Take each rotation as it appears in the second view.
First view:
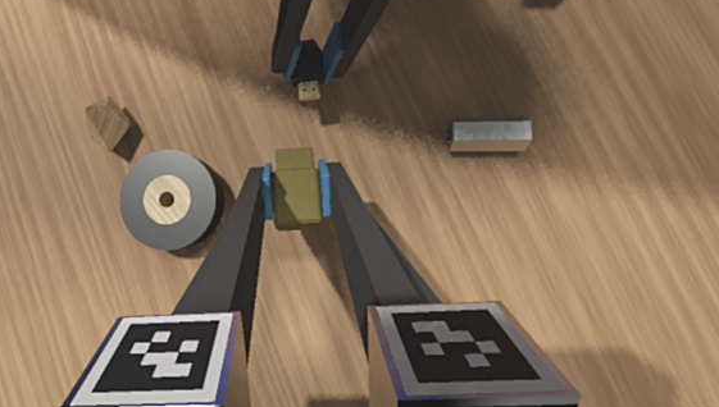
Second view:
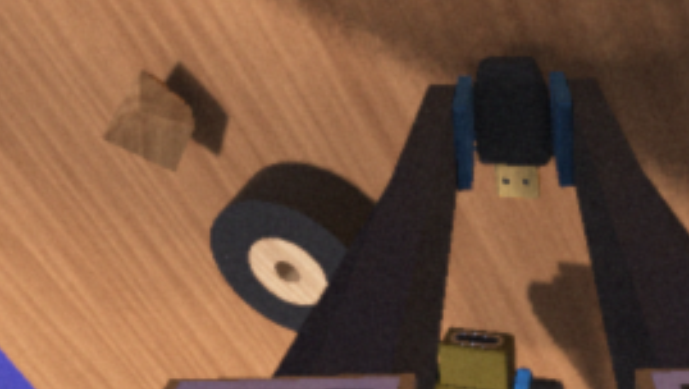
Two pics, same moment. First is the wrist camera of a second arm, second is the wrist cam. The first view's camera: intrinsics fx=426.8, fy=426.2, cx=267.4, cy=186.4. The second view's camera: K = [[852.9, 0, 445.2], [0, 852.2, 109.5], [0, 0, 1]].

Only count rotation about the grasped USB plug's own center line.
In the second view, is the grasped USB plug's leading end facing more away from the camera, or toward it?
Away
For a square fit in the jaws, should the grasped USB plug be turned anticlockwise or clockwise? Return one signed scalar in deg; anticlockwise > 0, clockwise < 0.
+17
